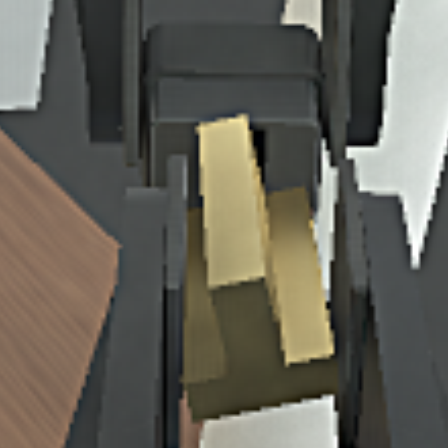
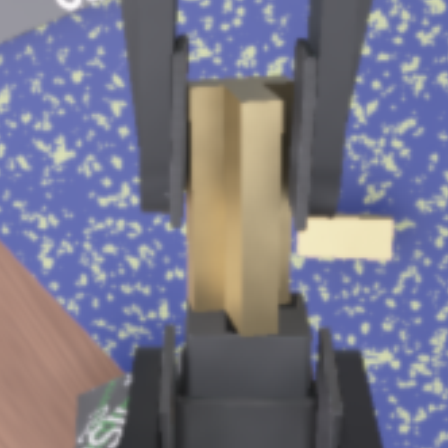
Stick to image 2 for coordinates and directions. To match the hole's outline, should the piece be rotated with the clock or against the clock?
with

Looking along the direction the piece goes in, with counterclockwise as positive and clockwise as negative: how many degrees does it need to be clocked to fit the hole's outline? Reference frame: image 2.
-13.1°

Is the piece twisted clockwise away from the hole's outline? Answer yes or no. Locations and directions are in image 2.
No

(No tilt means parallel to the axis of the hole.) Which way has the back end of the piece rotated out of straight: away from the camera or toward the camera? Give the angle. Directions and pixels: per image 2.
Toward the camera, 2.0°

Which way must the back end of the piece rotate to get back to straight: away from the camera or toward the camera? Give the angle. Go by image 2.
Away from the camera, 2.0°

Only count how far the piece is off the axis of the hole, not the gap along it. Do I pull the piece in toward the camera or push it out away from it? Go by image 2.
Push it out away from the camera, 2.2 mm.

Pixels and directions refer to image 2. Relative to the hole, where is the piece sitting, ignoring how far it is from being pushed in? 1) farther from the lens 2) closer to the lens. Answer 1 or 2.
2
